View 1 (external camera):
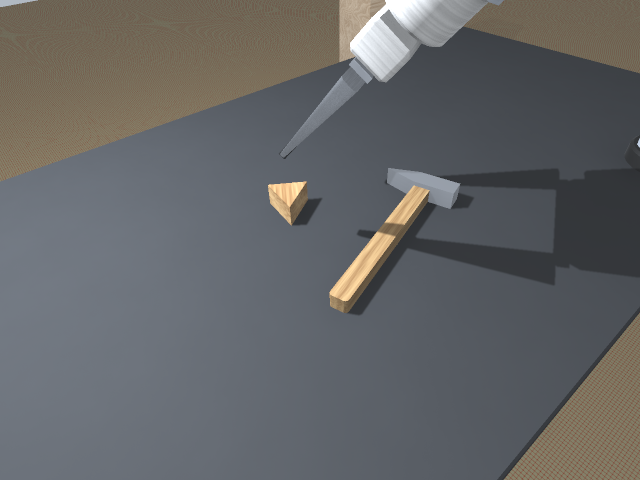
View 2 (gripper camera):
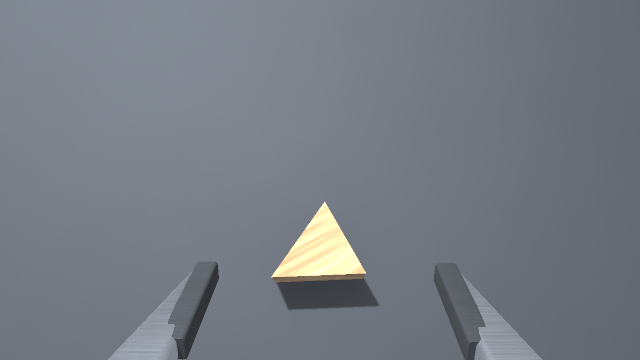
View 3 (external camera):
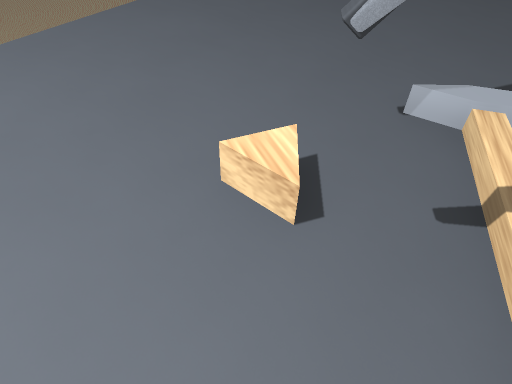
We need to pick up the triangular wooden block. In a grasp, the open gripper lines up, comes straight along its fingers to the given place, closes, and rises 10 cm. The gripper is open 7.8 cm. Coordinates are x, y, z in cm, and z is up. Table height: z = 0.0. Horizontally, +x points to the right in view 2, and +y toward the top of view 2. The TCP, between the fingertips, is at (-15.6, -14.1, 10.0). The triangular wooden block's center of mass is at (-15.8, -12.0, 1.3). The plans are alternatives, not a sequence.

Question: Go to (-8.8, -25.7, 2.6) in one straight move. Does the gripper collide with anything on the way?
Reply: No

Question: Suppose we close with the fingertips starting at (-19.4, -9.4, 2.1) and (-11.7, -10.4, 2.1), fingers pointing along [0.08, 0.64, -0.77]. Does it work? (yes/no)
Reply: no

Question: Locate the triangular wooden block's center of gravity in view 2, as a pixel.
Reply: (321, 253)

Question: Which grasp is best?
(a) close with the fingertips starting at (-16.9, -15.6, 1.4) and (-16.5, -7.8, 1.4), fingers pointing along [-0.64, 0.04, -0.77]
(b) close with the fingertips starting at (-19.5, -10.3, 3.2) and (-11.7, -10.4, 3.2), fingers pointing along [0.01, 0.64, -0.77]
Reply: (a)

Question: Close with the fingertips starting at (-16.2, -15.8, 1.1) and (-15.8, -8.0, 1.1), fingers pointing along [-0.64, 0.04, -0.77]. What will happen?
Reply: It's held firmly, and lifts cleanly.

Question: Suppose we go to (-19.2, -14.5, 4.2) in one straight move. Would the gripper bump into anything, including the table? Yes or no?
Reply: No
